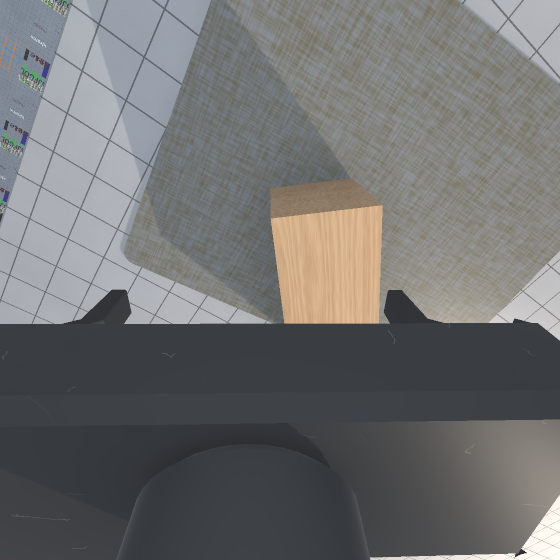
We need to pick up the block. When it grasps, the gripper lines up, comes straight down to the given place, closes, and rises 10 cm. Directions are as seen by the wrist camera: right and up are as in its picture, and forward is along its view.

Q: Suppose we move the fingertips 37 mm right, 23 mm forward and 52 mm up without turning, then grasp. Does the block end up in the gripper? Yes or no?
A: No
